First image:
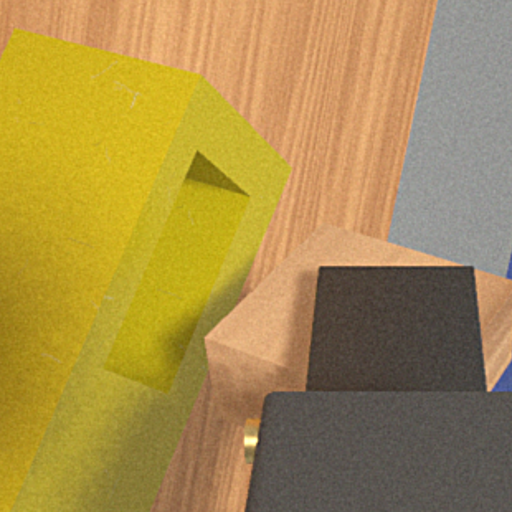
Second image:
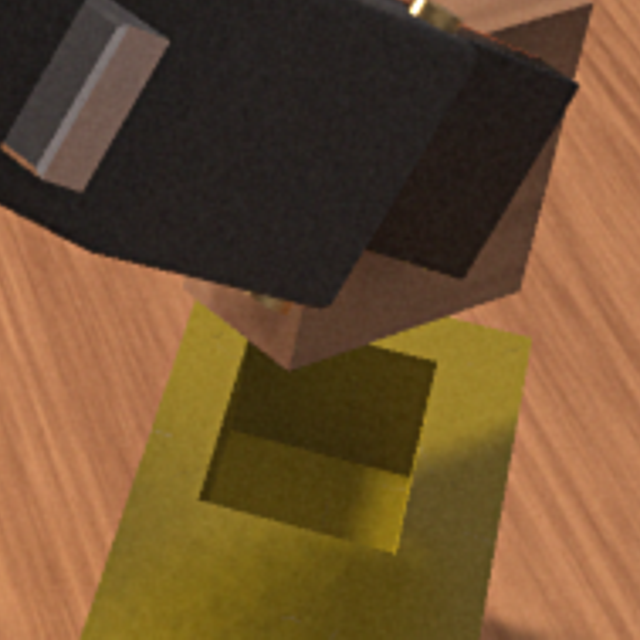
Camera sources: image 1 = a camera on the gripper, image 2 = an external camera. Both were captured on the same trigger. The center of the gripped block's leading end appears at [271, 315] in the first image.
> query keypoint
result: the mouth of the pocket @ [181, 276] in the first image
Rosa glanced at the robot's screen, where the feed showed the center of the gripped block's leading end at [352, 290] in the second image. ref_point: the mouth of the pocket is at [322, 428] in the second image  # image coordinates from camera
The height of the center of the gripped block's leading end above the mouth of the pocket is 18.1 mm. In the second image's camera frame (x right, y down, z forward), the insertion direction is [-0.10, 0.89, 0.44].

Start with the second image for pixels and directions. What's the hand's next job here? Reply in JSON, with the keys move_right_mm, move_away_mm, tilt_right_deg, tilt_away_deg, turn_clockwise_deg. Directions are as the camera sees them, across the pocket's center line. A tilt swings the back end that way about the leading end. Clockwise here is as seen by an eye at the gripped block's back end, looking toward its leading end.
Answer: {"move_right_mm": 0.1, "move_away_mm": 1.3, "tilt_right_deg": 0, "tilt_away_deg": 0, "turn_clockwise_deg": -38}
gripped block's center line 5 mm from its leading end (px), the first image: [298, 325]
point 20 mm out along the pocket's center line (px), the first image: [285, 311]
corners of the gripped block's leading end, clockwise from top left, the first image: [203, 337], [323, 222], [327, 298], [216, 416]
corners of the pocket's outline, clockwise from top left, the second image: [255, 315], [437, 361], [395, 553], [198, 500]
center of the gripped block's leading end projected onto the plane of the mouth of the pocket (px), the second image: [320, 435]
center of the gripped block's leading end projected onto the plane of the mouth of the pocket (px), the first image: [178, 284]
